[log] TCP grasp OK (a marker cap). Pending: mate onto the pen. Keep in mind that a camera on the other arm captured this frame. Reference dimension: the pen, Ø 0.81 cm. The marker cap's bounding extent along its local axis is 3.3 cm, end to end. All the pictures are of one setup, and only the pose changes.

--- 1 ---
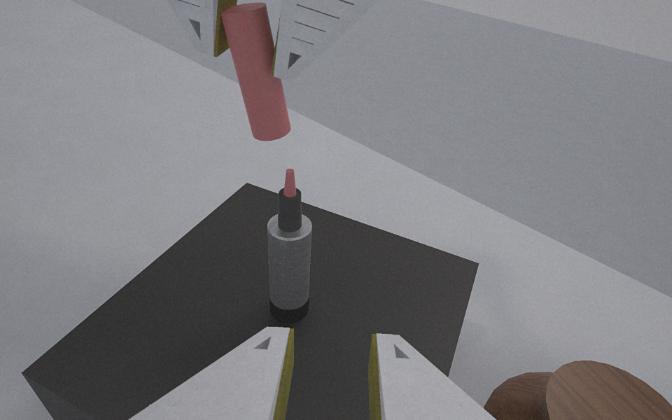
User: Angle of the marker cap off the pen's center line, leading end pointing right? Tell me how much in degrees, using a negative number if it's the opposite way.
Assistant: 11
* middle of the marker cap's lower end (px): x=272, y=132
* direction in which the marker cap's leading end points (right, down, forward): [0.12, 0.81, 0.58]

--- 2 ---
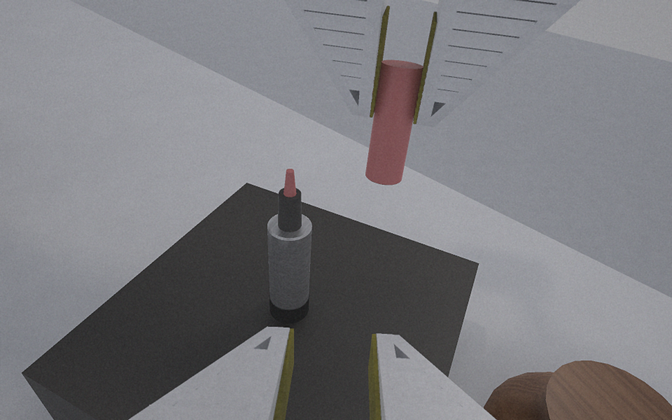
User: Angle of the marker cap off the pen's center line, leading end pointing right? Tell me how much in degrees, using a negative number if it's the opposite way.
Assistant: -1
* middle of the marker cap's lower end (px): x=383, y=177
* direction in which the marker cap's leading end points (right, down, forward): [-0.10, 0.87, 0.48]

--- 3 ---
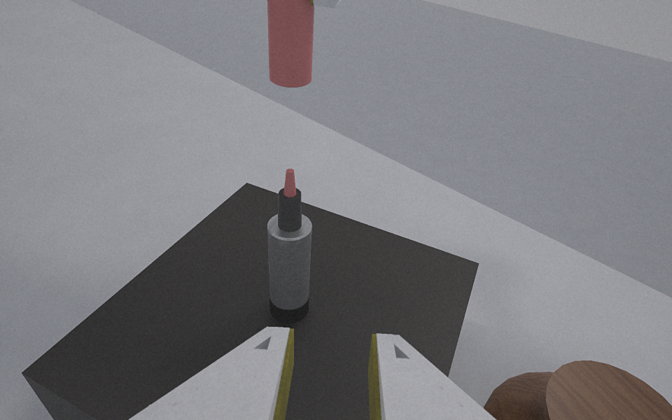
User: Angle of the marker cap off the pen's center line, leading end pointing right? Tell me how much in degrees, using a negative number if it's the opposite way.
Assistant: 0
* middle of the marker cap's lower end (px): x=290, y=79
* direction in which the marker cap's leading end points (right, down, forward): [-0.07, 0.79, 0.61]
